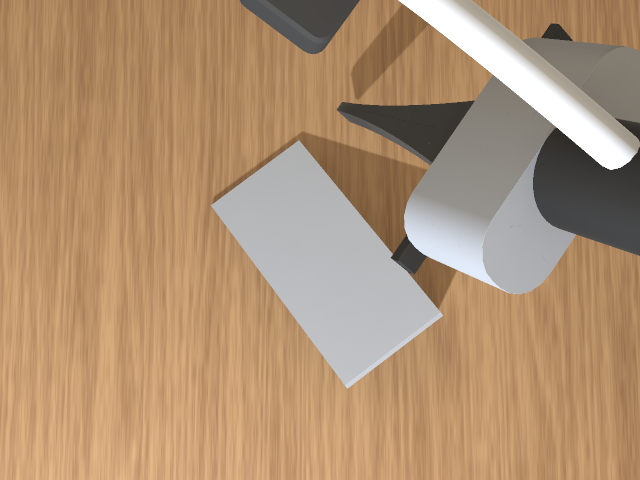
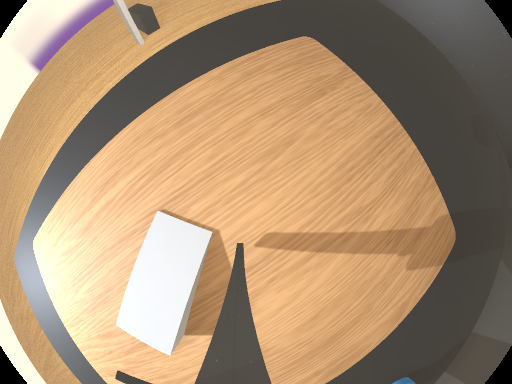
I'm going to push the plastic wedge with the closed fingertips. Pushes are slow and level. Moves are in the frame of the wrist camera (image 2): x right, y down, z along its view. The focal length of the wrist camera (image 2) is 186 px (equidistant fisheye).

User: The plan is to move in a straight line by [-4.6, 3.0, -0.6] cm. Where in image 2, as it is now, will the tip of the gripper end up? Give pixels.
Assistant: [188, 278]

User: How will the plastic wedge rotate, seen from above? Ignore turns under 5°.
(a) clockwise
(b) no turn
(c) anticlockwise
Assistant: c
